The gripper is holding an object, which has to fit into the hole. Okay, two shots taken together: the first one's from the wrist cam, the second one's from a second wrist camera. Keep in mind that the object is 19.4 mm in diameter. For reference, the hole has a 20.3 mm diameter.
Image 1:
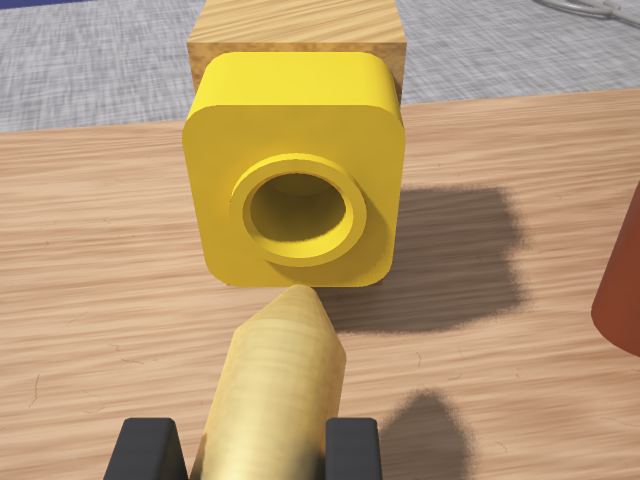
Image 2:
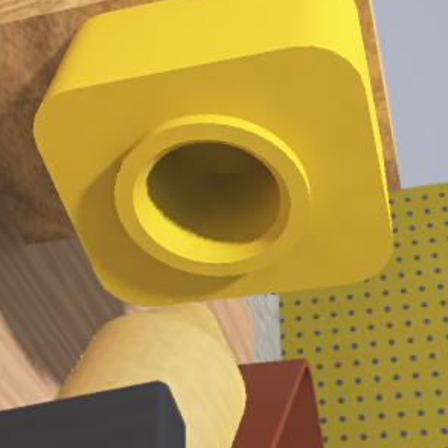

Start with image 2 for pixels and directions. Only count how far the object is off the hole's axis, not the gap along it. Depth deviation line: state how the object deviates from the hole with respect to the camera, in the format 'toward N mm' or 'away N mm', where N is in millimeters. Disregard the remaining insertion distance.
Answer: away 2 mm
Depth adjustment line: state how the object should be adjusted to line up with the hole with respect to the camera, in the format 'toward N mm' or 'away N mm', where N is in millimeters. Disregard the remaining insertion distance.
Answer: toward 2 mm
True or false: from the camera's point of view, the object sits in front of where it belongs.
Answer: False
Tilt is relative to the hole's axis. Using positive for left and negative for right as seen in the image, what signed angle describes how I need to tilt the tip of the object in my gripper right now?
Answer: 12°
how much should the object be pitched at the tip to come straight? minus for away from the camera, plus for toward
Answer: +6°
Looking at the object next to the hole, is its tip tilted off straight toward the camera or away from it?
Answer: Its tip is tilted off away from the camera.
